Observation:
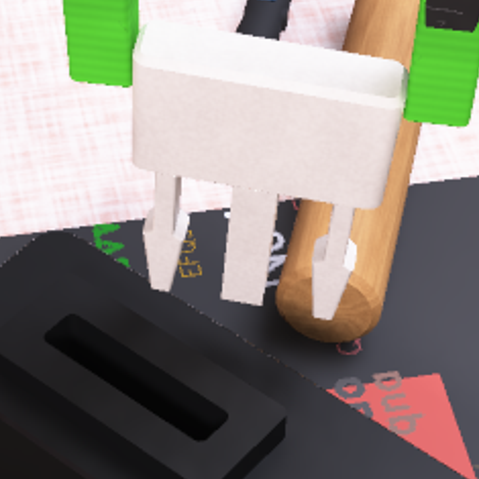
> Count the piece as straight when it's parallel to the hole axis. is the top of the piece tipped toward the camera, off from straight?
yes
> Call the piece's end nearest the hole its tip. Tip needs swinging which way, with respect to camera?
Toward the camera.
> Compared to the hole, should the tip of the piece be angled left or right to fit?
Right.
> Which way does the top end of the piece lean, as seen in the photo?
Right
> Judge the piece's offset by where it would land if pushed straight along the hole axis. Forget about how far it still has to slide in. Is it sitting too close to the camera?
No
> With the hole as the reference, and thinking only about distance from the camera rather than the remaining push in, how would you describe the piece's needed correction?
Closer to the camera
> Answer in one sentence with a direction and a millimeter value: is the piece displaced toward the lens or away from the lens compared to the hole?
It is displaced 13 mm away from the lens.
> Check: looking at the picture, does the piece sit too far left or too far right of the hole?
Too far right
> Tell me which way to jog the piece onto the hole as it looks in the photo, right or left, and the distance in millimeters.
Left, 18 millimeters
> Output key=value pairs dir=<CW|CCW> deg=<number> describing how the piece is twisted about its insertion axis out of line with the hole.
dir=CCW deg=30
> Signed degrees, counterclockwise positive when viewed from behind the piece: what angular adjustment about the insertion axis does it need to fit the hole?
-30
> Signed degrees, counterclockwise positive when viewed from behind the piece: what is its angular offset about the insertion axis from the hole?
+30
